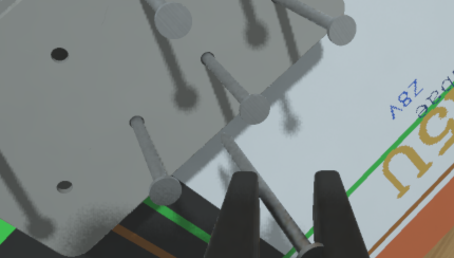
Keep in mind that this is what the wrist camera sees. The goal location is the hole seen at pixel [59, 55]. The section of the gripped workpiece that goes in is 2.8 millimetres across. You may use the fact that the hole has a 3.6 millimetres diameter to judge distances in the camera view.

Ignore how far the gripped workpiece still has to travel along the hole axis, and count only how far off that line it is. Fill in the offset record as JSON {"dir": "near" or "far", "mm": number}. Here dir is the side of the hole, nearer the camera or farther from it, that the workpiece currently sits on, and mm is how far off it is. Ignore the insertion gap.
{"dir": "far", "mm": 29.1}
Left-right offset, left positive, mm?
-24.7 mm
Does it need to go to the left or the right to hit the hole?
left
